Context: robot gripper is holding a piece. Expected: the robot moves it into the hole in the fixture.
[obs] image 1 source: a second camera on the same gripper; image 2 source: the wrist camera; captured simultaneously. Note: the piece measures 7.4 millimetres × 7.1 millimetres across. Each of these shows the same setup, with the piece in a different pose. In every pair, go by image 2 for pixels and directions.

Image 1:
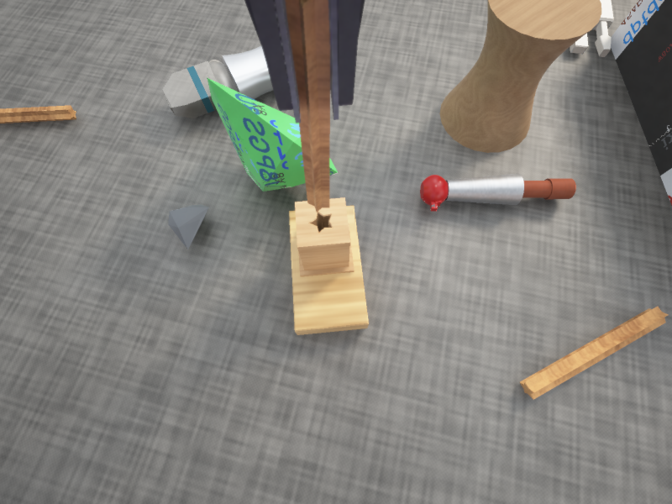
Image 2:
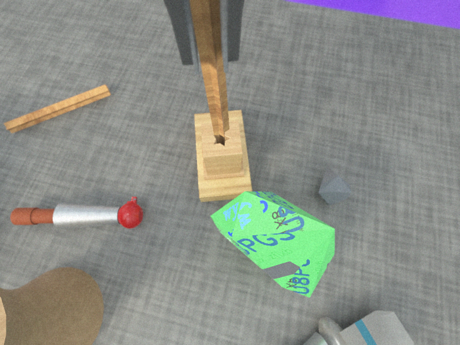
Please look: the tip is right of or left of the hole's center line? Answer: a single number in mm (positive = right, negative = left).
0.1

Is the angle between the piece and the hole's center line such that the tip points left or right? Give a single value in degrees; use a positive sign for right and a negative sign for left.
2.0

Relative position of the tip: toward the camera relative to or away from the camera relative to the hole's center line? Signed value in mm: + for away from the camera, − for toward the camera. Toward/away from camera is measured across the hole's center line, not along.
-1.7

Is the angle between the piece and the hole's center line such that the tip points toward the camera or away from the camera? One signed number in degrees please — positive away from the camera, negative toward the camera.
-0.4

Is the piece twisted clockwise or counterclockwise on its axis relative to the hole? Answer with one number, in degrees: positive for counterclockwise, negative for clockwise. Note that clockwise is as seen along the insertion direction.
0.0

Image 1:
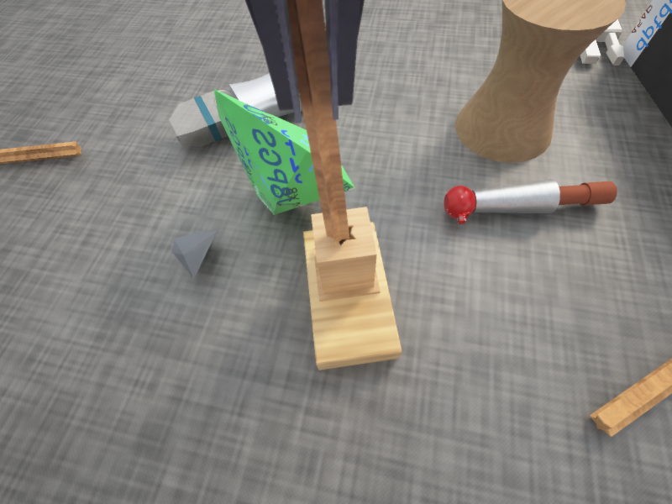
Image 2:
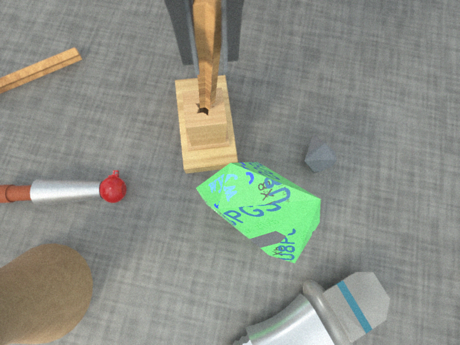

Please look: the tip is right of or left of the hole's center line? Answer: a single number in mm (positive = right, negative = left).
1.3

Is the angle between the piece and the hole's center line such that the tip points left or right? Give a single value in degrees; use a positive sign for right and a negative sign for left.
-1.8

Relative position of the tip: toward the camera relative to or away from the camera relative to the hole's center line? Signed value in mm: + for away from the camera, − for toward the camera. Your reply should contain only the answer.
1.3

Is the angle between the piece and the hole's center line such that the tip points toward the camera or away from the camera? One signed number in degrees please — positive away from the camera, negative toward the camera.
9.6

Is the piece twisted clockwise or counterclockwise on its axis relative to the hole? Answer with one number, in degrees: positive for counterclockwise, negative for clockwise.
-2.3

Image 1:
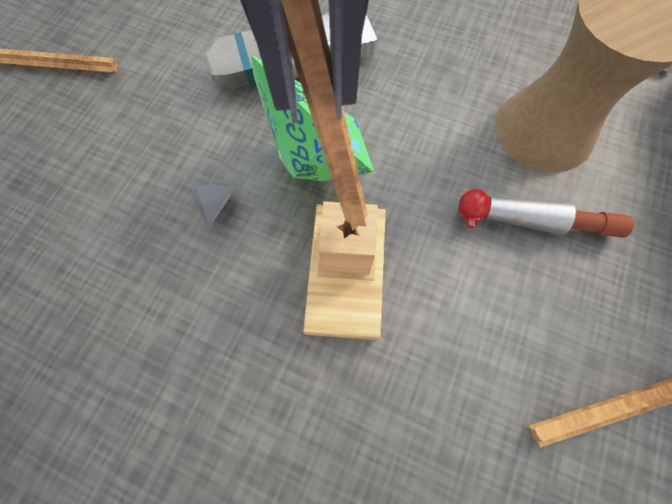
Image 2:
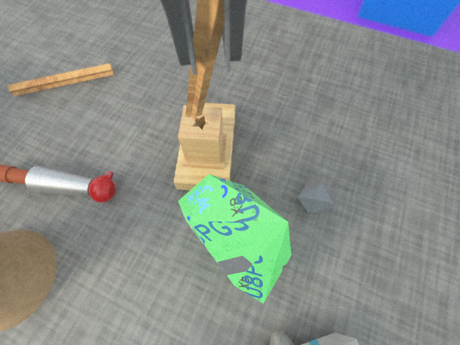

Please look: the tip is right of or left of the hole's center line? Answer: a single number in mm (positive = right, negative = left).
-2.6

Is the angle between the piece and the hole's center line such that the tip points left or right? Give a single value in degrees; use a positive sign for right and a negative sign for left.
-8.4

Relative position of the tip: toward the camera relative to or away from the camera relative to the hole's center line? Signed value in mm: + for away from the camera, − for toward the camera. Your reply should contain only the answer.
0.9

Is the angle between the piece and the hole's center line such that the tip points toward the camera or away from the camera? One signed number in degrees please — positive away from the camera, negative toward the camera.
15.7

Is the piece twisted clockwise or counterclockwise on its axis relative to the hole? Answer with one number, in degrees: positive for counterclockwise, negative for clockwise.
-1.4

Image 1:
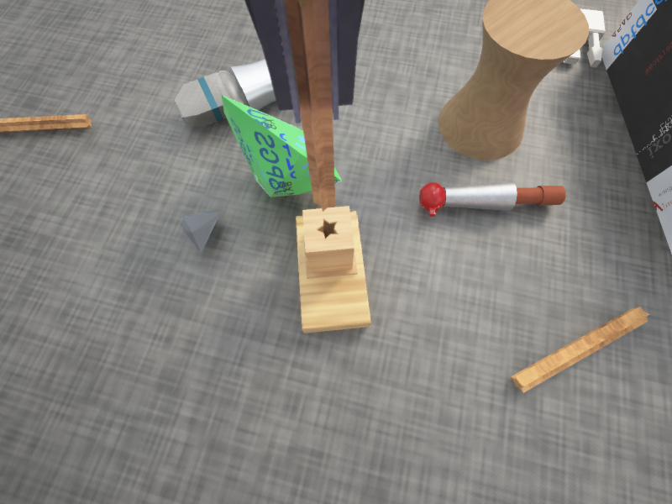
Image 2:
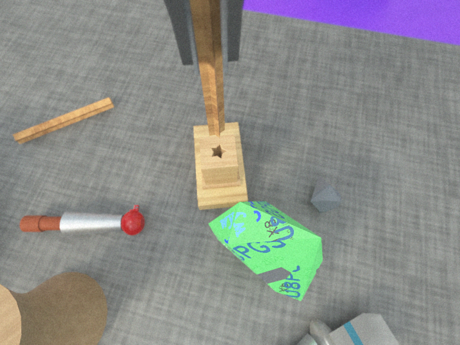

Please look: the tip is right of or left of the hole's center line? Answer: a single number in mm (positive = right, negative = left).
0.0

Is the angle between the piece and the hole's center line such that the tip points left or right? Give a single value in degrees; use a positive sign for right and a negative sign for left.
0.0

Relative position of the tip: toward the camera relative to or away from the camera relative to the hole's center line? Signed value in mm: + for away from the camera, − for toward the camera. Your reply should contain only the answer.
0.0

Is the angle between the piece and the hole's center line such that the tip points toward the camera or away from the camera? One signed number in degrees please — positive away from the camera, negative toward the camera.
0.0

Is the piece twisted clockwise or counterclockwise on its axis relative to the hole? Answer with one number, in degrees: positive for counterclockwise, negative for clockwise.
0.0

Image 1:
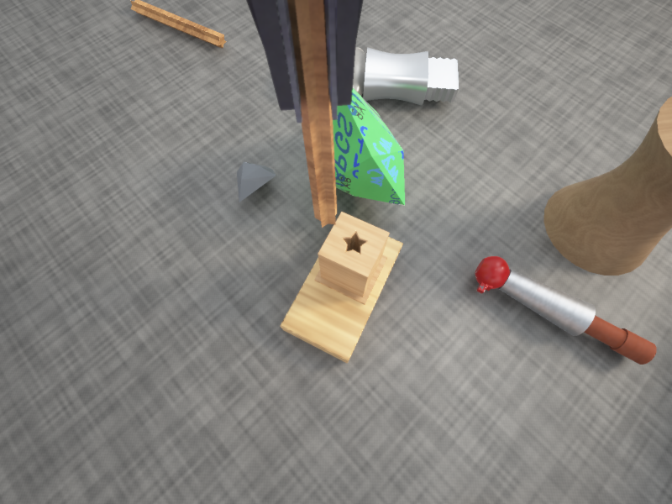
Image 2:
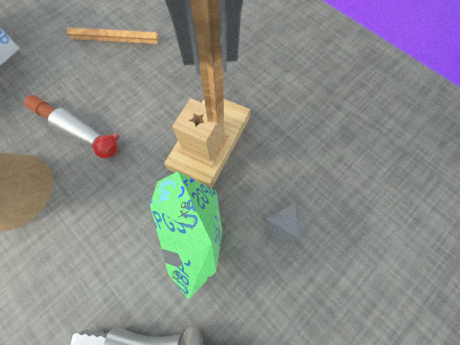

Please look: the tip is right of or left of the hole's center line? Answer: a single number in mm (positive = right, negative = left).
8.2

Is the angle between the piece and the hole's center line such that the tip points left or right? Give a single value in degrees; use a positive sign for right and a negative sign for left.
-0.3

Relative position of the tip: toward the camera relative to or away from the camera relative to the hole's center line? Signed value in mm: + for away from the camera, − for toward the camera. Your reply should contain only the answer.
-6.4

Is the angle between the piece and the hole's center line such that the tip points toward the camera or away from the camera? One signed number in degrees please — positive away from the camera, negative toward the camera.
7.3

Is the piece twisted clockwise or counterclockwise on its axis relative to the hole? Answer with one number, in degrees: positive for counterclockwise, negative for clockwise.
21.7

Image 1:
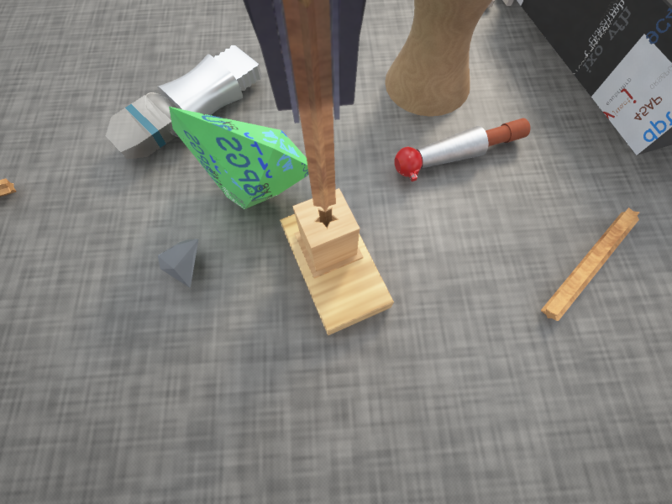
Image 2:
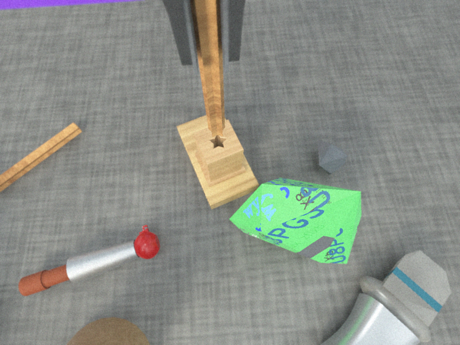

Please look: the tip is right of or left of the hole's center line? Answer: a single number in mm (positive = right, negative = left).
-0.1

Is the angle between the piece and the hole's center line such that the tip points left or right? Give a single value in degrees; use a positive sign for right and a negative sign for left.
0.0

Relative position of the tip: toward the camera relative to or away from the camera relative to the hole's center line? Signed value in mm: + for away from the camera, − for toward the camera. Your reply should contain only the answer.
-0.2

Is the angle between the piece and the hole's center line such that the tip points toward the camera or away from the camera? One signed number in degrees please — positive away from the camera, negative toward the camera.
-0.6

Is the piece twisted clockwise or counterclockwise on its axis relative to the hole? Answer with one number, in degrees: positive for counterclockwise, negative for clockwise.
0.0
